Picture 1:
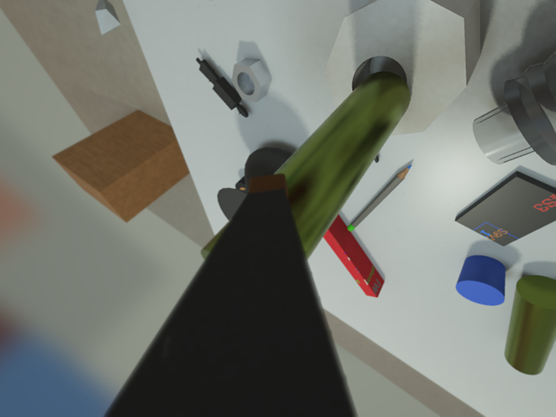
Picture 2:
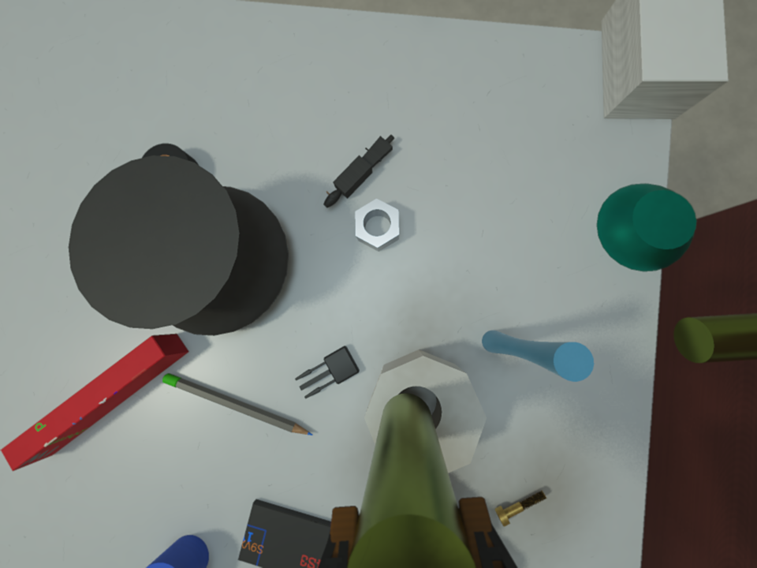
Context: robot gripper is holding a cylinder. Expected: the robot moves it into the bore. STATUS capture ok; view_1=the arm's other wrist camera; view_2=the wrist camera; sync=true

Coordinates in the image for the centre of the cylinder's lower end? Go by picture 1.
[381, 99]
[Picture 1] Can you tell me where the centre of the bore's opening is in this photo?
[377, 86]
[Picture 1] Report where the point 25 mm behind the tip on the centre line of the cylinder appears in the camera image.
[364, 121]
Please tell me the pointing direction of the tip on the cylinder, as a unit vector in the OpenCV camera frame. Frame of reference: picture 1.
[0.57, -0.67, 0.48]
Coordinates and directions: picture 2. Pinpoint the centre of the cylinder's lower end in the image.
[406, 418]
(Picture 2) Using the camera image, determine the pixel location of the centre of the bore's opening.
[416, 411]
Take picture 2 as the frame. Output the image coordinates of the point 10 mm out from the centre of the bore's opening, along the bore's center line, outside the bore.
[417, 416]
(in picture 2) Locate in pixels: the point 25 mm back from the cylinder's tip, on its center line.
[407, 432]
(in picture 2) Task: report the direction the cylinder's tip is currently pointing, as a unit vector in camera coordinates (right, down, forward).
[0.07, 0.10, 0.99]
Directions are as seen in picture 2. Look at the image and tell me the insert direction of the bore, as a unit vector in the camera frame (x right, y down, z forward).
[0.05, 0.10, 0.99]
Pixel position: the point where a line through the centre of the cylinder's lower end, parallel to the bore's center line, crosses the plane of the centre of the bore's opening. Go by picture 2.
[406, 418]
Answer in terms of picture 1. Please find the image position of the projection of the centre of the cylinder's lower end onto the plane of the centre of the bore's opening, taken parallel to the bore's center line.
[382, 98]
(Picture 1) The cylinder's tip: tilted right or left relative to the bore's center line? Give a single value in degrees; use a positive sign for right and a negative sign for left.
0
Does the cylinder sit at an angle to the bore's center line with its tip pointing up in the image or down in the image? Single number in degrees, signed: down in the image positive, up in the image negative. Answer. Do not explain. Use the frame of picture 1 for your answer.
-1
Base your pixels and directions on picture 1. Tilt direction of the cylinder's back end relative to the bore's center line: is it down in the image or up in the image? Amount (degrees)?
1 degree down
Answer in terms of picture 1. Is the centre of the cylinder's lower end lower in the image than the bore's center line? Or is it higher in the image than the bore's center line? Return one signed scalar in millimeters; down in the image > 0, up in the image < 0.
5.8
